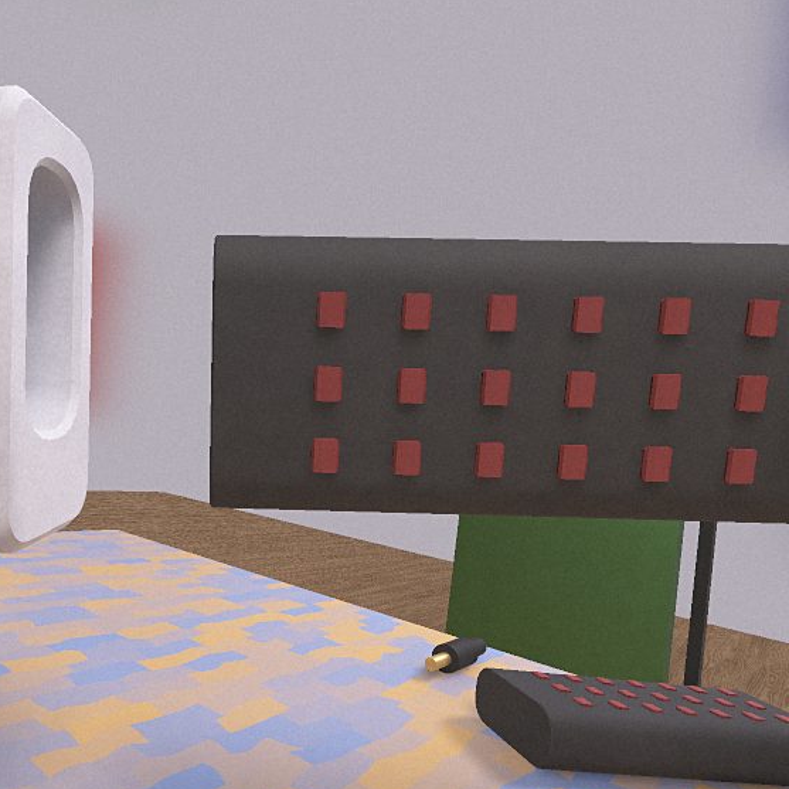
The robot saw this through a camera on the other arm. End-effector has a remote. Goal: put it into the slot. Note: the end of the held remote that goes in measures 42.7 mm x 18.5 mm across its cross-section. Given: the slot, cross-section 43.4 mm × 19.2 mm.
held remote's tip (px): (213, 372)
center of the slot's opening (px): (56, 301)
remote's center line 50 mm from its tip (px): (530, 379)
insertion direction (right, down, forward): [-0.98, -0.03, 0.19]
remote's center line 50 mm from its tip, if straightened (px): (550, 380)
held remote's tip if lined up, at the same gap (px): (215, 302)
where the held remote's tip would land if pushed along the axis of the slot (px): (54, 368)

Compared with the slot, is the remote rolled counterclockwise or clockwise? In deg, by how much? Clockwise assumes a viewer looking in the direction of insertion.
counterclockwise, 8°

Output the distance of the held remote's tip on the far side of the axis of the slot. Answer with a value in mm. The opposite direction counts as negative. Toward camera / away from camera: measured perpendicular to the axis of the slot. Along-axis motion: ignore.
-1

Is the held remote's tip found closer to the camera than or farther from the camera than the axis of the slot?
closer

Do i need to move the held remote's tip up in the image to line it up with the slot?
yes

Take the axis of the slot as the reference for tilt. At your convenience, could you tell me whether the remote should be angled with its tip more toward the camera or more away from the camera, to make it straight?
Away

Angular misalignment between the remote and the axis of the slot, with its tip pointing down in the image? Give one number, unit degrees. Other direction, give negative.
0
